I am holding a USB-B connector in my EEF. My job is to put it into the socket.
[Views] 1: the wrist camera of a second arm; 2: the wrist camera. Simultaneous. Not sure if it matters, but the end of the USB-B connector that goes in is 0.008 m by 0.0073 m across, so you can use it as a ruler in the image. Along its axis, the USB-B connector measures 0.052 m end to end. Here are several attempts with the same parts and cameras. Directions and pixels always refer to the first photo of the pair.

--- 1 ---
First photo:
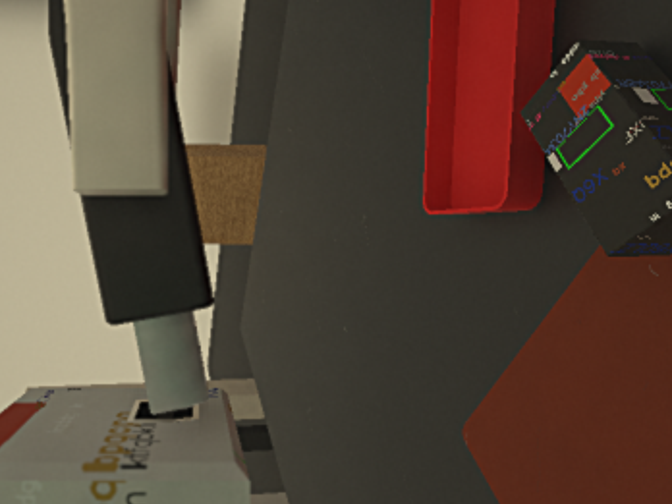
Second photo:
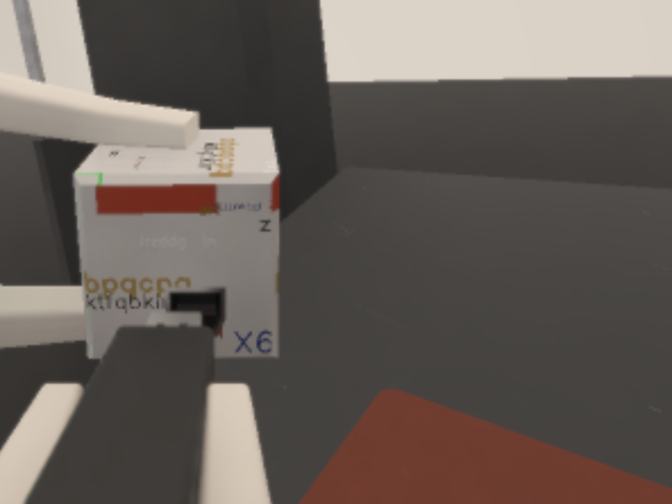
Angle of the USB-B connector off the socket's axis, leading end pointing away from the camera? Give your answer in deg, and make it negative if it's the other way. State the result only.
0

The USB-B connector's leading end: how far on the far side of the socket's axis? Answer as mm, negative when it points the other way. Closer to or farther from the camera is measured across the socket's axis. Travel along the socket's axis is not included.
-3.1
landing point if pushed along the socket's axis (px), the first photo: (181, 417)

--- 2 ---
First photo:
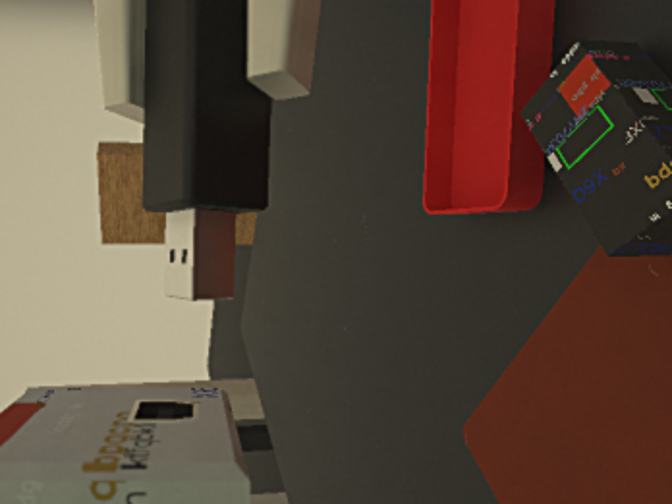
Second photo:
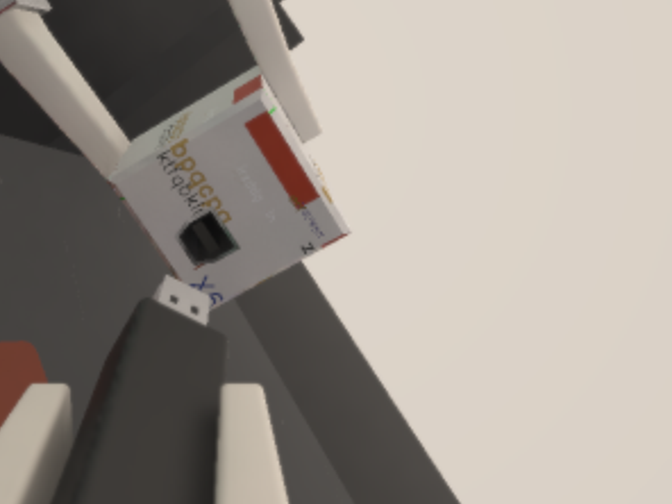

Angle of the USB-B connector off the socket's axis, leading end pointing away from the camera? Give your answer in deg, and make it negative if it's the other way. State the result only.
0

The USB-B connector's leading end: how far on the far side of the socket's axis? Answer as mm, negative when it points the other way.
1.2
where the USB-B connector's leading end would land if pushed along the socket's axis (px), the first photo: (200, 407)

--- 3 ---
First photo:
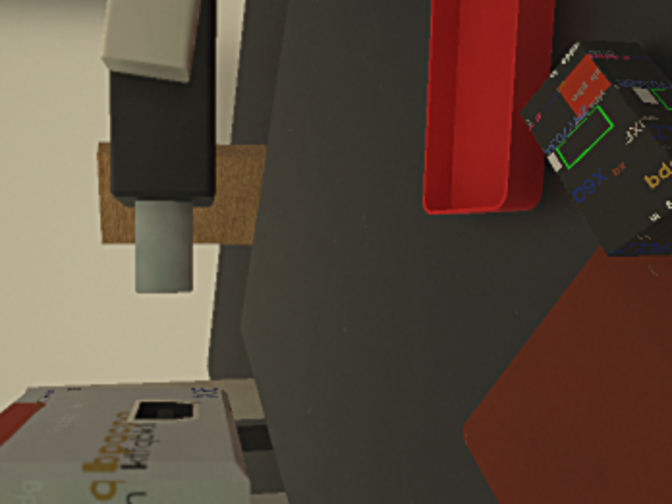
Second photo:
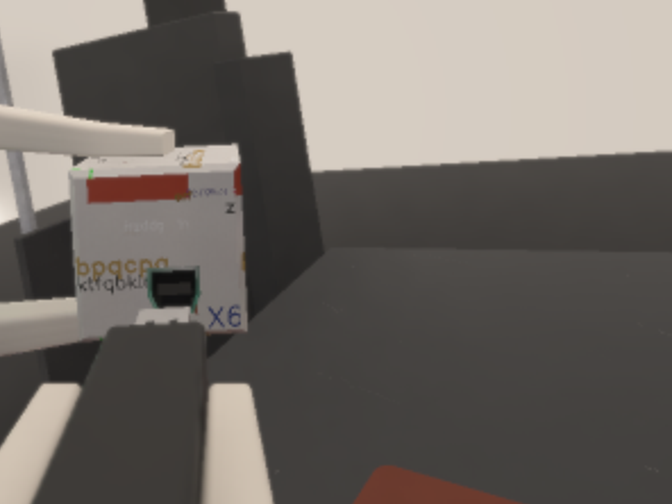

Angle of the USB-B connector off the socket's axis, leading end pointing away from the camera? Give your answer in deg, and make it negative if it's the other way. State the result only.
0

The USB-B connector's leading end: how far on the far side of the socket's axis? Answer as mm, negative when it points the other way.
0.2
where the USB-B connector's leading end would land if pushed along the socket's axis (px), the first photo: (166, 410)

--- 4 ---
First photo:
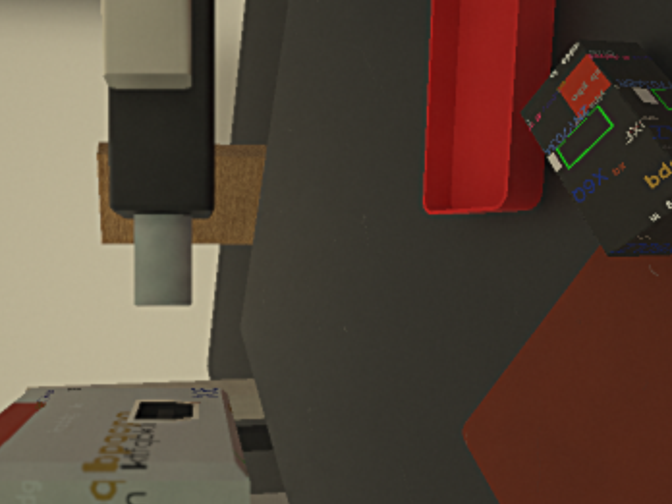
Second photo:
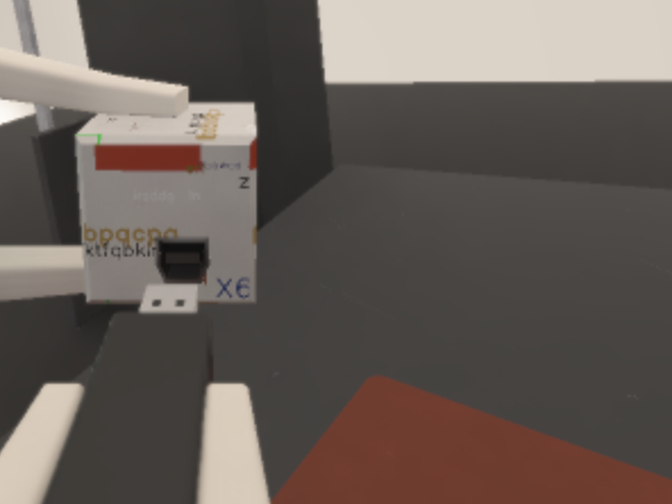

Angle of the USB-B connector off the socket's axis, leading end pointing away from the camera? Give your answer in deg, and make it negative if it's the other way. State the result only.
0

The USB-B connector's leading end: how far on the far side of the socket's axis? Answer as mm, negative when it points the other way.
0.0
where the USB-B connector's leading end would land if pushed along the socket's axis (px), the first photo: (165, 410)

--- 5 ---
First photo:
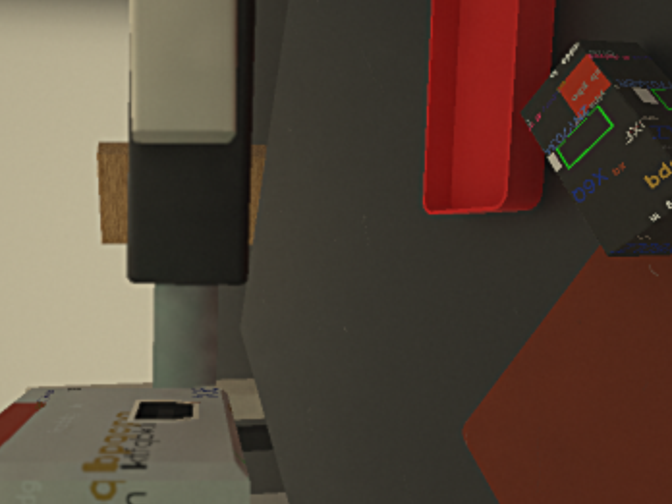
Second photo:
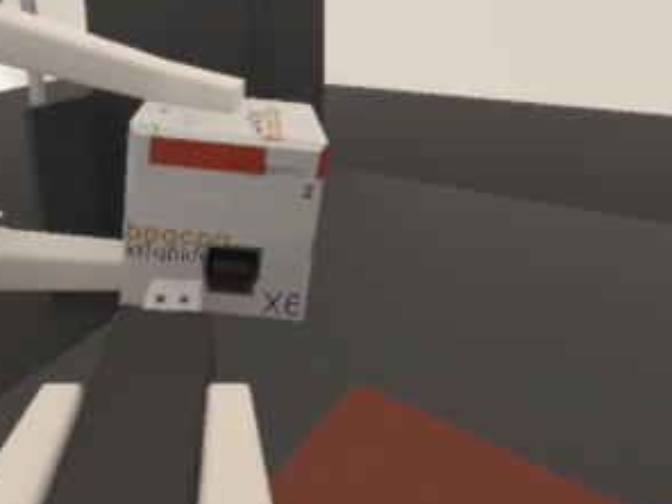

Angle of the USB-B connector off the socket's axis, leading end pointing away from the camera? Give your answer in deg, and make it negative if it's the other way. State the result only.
1

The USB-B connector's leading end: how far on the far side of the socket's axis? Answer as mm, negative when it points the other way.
-8.3
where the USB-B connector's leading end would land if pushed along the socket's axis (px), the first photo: (183, 431)
